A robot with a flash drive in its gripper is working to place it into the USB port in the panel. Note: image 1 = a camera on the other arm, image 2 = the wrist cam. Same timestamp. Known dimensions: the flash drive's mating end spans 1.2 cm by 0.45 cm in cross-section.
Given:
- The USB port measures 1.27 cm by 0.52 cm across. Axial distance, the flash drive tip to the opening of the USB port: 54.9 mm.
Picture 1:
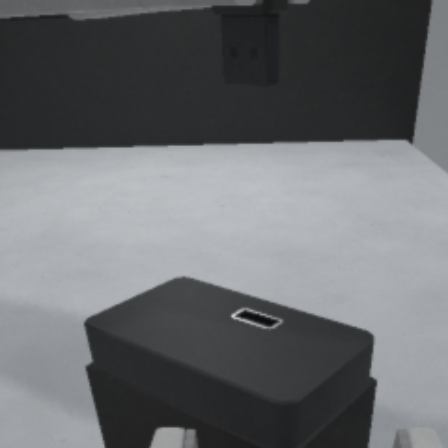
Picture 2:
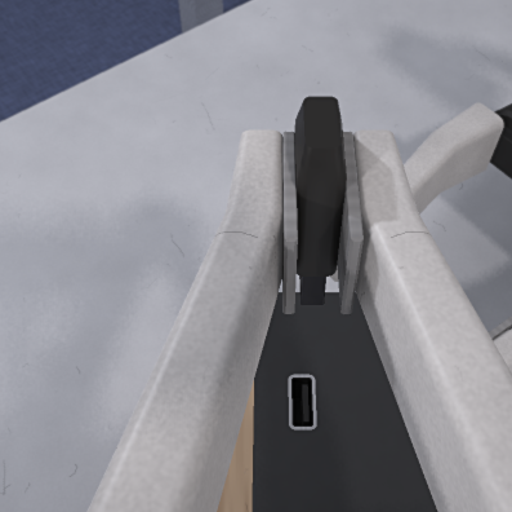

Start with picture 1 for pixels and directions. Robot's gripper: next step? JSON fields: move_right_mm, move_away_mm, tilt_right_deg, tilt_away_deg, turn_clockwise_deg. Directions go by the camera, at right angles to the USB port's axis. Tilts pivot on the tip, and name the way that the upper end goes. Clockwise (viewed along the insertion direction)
{"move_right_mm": 0.1, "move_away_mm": 0.0, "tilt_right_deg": 0, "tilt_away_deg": 0, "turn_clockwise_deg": 0}
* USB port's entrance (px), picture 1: (256, 318)
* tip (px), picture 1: (251, 84)
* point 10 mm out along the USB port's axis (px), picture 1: (256, 283)
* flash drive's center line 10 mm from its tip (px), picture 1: (249, 26)
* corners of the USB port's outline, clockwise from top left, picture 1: (233, 316), (244, 309), (281, 321), (269, 328)
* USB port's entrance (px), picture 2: (302, 401)
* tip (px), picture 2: (311, 278)
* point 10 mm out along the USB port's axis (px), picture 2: (303, 383)
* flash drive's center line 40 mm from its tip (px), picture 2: (321, 135)
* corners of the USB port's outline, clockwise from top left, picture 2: (291, 377), (311, 377), (313, 426), (292, 426)
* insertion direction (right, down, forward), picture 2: [0.00, 0.68, 0.74]
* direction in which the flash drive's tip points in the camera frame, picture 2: [0.00, 0.68, 0.74]
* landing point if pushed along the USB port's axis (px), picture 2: (302, 401)
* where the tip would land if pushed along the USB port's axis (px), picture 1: (256, 318)
